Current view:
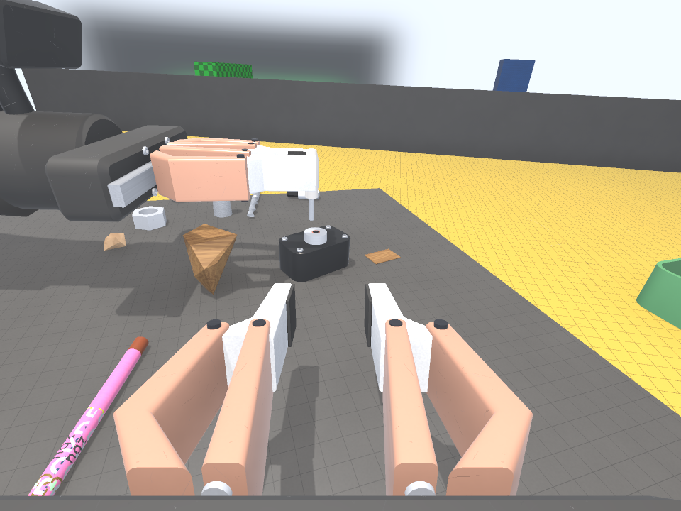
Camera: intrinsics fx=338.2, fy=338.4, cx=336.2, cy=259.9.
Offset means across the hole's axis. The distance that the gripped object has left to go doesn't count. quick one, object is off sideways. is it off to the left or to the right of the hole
to the left
